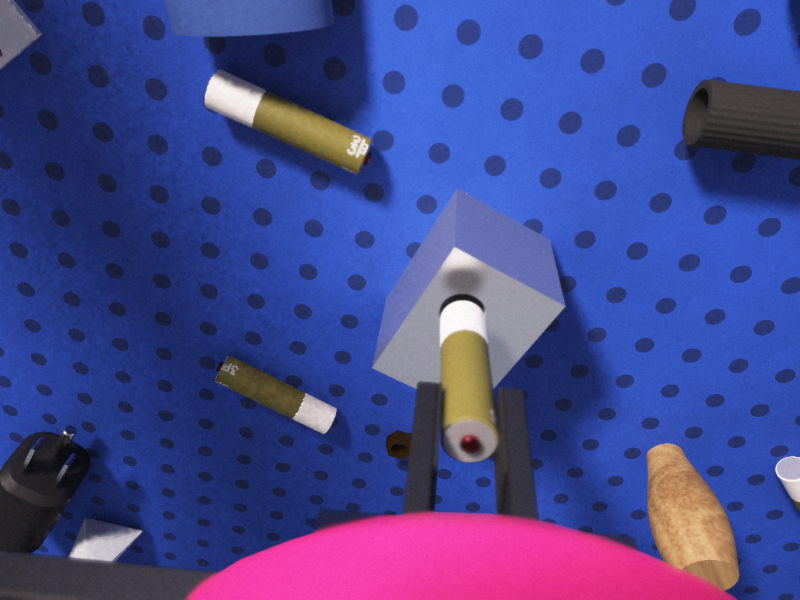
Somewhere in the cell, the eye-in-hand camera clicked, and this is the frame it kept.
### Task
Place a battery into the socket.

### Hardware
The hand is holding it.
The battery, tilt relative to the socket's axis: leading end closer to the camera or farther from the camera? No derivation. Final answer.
Farther

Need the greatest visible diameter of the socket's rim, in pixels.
46

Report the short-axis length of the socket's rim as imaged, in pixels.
38

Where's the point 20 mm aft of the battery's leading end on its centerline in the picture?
(465, 366)

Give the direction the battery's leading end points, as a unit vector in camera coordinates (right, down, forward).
[0.06, -0.47, 0.88]

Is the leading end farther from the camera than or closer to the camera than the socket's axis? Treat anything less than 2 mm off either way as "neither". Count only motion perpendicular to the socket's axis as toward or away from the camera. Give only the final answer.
Closer

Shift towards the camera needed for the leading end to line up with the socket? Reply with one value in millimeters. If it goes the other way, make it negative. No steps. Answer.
-4.3

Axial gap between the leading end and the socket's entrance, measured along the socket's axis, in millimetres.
8.9 mm

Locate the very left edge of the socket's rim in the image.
(439, 312)

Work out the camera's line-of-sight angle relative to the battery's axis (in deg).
30

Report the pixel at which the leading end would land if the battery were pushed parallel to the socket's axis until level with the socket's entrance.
(462, 299)

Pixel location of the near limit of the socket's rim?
(462, 293)

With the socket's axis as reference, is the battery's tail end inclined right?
Yes

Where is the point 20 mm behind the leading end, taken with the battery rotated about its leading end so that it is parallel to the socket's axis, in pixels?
(461, 373)

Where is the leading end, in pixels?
(462, 319)

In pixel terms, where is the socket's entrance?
(462, 313)

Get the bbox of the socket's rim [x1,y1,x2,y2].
[439, 293, 485, 331]
